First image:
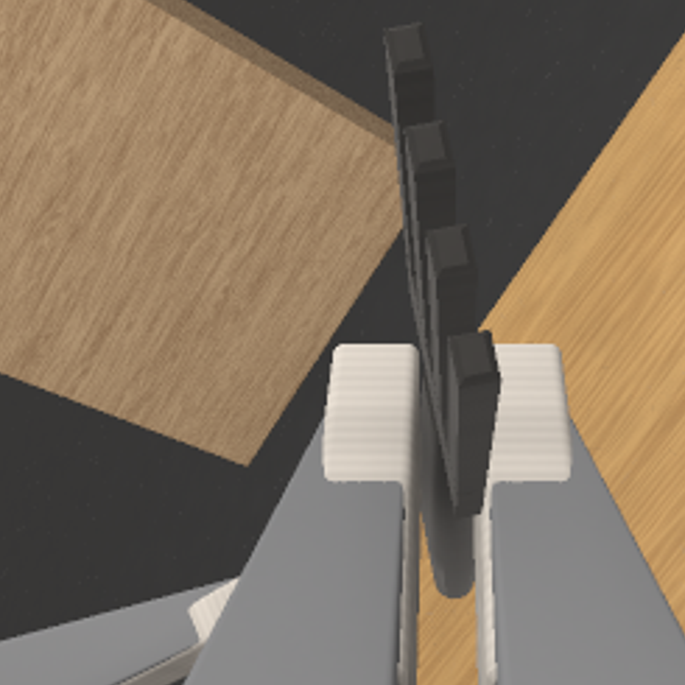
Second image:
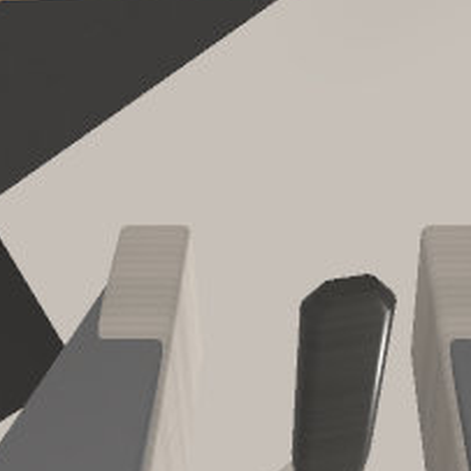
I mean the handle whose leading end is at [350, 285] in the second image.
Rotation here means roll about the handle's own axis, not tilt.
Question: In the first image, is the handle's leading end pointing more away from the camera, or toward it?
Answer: Away

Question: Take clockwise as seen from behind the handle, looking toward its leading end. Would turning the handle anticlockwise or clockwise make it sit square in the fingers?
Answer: Clockwise

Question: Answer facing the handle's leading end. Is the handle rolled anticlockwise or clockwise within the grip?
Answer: Clockwise
